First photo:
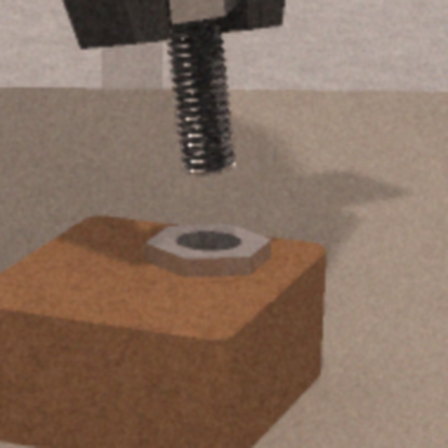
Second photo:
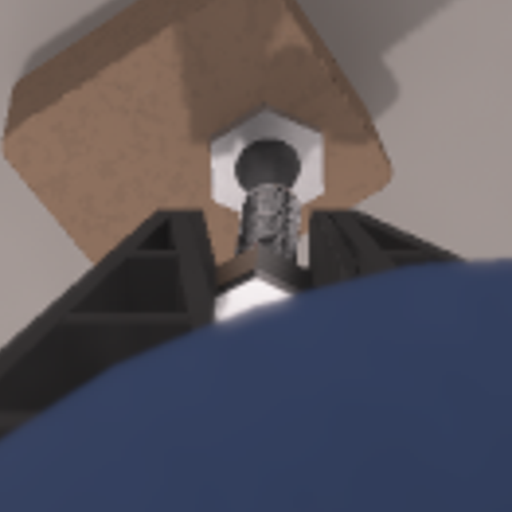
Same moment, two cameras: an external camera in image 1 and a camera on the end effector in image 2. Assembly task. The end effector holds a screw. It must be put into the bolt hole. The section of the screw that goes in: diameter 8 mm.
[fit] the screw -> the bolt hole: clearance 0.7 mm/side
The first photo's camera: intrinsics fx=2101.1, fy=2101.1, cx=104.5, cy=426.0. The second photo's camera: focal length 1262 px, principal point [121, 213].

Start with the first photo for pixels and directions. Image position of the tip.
[209, 166]
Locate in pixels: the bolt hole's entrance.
[208, 241]
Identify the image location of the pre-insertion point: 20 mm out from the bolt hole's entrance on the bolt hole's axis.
[212, 103]
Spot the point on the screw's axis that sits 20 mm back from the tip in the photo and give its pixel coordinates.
[193, 28]
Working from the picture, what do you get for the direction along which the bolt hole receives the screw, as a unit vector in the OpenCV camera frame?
[-0.01, 0.93, 0.38]
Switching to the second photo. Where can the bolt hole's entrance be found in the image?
[267, 168]
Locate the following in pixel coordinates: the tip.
[271, 208]
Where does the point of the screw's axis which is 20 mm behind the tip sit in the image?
[262, 284]
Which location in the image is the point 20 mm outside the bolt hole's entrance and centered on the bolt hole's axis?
[283, 237]
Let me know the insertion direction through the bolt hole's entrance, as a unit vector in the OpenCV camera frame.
[0.00, -0.47, 0.88]
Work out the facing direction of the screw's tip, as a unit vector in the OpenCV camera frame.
[0.16, -0.47, 0.87]
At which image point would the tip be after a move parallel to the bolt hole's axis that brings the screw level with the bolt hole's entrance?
[263, 171]
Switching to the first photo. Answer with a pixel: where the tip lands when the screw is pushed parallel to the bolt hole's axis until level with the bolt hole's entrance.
[207, 242]
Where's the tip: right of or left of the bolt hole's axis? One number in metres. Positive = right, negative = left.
-0.0002
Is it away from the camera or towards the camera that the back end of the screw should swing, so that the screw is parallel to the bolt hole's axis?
Away
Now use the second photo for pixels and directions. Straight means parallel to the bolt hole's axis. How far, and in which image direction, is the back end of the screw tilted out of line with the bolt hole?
8.9° to the left
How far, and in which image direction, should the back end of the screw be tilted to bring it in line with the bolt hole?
8.9° to the right
